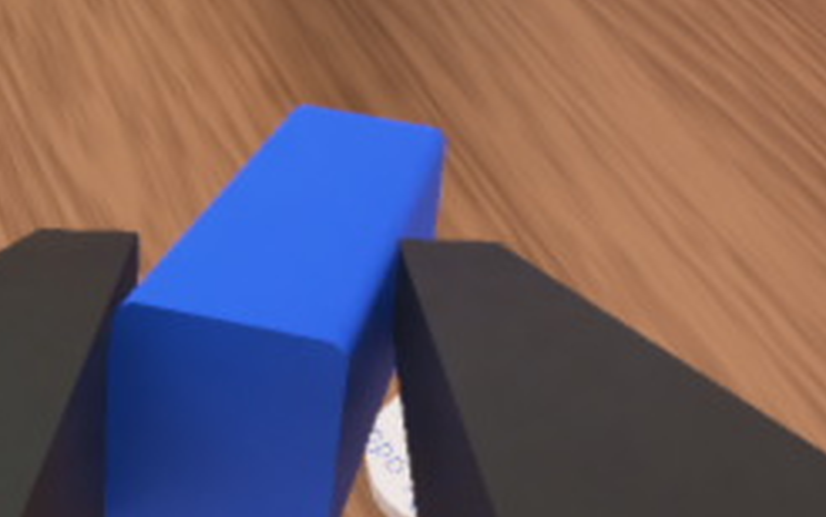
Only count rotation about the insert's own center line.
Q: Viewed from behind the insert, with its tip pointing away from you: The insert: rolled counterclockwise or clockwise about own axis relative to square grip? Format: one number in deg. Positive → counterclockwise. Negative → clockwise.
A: -6

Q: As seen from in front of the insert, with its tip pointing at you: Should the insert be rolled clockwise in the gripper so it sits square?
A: Yes
